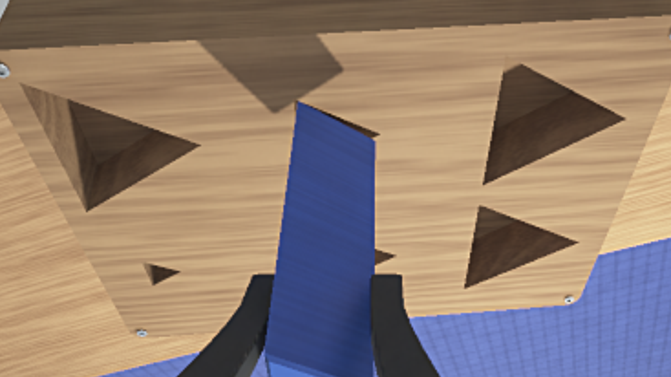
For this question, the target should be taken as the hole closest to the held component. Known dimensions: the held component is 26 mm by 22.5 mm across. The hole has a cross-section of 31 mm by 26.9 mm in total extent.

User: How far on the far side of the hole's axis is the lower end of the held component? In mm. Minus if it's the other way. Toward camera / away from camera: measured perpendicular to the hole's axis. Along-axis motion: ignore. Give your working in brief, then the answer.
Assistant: Tip at (325, 136), hole at (325, 137)
Gap along the axis ≈ 12.9 mm
Pushed straight in, it lands at (323, 110)
Its miss has a component of 27.6 px closer to the camera
Scale that way ≈ 2.55 px/mm
Offset = 27.6 / 2.55 = 10.8 mm
Answer: -10.8
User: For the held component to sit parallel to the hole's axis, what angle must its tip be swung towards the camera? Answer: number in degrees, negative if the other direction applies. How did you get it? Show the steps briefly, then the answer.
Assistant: If it were straight, the held component would be seen about 39° from end-on
It's seen about 38° from end-on
Its tail end leans 39 - 38 = 1° closer to the camera, so its tip points farther from the camera
Answer: +1
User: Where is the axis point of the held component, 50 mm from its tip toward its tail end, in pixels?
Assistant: (315, 261)
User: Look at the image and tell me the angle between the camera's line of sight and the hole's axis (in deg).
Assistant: 39°
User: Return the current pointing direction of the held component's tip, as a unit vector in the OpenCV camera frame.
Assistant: [0.00, -0.78, 0.63]
